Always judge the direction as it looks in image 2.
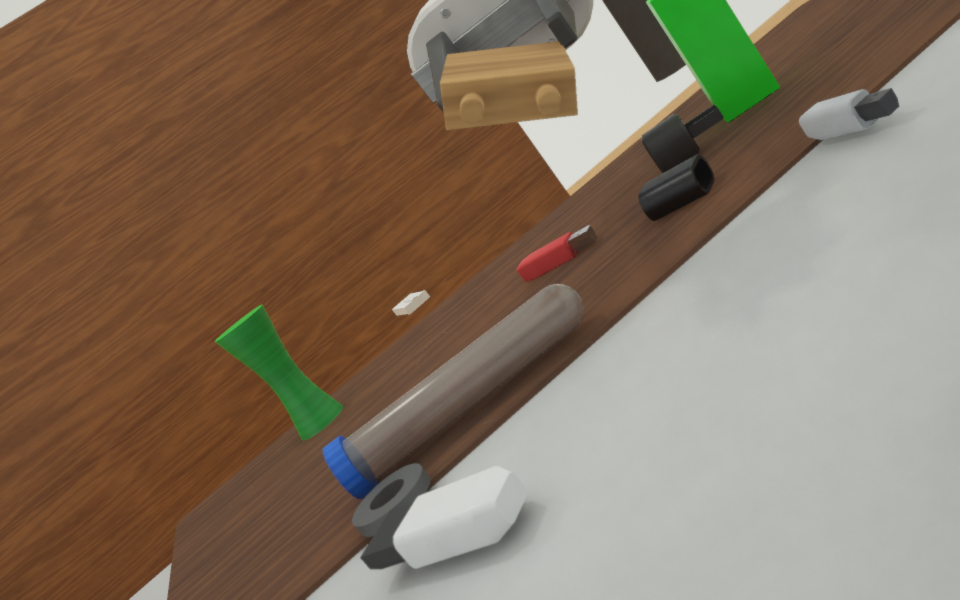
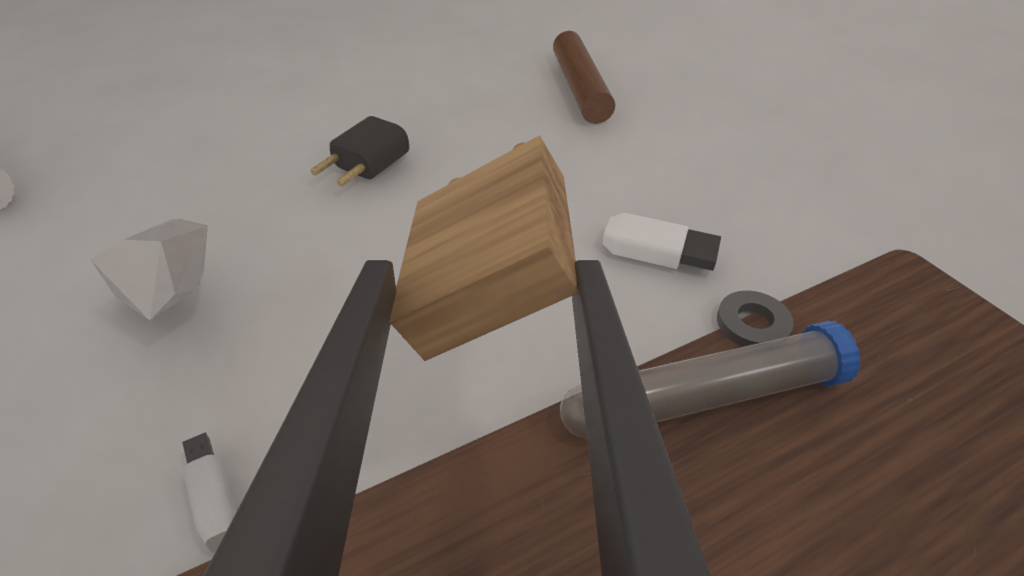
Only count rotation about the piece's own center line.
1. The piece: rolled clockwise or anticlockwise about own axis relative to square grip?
Anticlockwise
